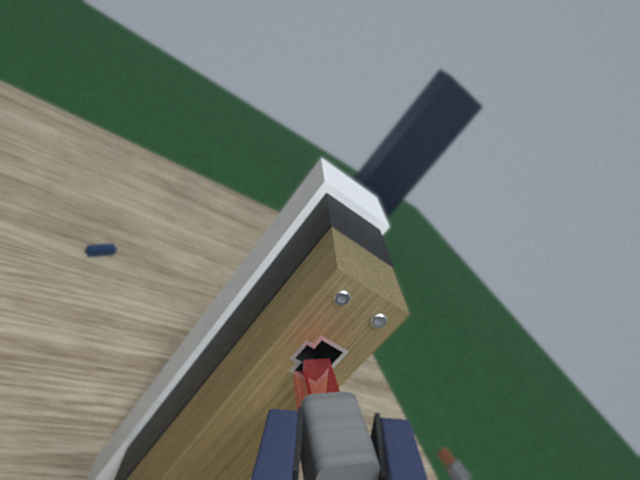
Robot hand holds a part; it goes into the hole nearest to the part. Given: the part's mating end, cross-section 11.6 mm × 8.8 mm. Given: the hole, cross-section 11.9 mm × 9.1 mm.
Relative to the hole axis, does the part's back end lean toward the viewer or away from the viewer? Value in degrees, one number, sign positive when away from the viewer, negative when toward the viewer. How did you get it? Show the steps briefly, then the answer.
If it were straight, the part would be seen about 42° from end-on
It's seen about 40° from end-on
Its back end leans 42 - 40 = 2° toward the viewer, so its tip points away from the viewer
Answer: -2
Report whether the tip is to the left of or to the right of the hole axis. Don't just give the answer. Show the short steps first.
Tip at (314, 377), hole at (318, 361)
Gap along the axis ≈ 2.4 mm
Pushed straight in, it lands at (314, 370)
Its miss has a component of 4.5 px to the left
Scale that way ≈ 3.85 px/mm
Offset = 4.5 / 3.85 = 1.2 mm
Answer: Left
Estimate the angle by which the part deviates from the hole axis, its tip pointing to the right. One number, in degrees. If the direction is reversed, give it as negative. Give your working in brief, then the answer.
Tip at (314, 377)
20 mm back along its center line: (330, 438)
If it were straight, that would be at (317, 442)
The difference has a component of 13.5 px to the right
At about 4.63 px/mm, that's 13.5 / 4.63 = 2.9 mm
Its back end leans asin(2.9 / 20) = 8° that way, so its tip points to the left
Answer: -8
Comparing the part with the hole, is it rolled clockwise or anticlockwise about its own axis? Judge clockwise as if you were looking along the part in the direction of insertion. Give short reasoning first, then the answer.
Across its tip, its midline runs from (297, 378) to (331, 376)
Matched to the hole, that would run from (300, 370) to (328, 383)
So it's rolled about 32° anticlockwise
Answer: Anticlockwise
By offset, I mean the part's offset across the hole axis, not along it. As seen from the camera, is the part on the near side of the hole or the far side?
far
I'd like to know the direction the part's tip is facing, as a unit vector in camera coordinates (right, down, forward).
[-0.18, -0.38, 0.91]
